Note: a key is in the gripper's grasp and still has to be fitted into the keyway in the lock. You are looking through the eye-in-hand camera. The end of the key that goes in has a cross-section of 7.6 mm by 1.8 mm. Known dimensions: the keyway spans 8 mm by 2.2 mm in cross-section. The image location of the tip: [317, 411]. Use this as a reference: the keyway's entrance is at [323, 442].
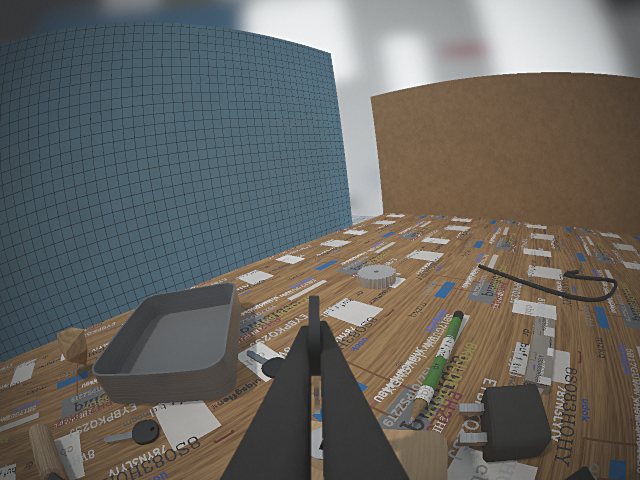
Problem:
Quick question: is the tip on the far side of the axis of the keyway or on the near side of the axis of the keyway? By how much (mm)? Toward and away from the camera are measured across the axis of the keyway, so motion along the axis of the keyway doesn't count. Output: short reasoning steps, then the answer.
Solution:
Tip at [317, 411], keyway at [323, 442]
Gap along the axis ≈ 21.9 mm
Pushed straight in, it lands at [324, 441]
Its miss has a component of 1.1 px to the far side
Scale that way ≈ 1.84 px/mm
Offset = 1.1 / 1.84 = 0.6 mm
Answer: far side, 0.6 mm
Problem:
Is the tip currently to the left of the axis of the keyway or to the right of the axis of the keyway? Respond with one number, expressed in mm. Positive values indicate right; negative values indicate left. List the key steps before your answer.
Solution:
Tip at [317, 411], keyway at [323, 442]
Gap along the axis ≈ 21.9 mm
Pushed straight in, it lands at [324, 441]
Its miss has a component of 0.6 px right
Scale that way ≈ 2.37 px/mm
Offset = 0.6 / 2.37 = 0.3 mm
Answer: 0.3
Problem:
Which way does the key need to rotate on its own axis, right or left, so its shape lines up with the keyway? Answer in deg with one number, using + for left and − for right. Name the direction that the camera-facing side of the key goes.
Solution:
18
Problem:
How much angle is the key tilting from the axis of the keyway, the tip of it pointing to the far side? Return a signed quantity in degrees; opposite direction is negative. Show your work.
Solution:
Tip at [317, 411]
30 mm back along its center line: [315, 354]
If it were straight, that would be at [304, 352]
The difference has a component of 3.6 px to the near side
At about 1.99 px/mm, that's 3.6 / 1.99 = 1.8 mm
Its rear end leans asin(1.8 / 30) = 3° that way, so its tip points to the far side
Answer: 3
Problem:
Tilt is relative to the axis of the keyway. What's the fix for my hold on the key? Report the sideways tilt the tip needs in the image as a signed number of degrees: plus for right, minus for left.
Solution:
6°
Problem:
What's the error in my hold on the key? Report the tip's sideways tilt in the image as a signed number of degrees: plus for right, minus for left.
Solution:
-6°
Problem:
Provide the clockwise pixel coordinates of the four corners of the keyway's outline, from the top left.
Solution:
[324, 434], [329, 435], [323, 450], [318, 449]
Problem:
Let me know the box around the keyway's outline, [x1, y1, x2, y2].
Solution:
[318, 434, 329, 450]
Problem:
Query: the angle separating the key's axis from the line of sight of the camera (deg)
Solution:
36°
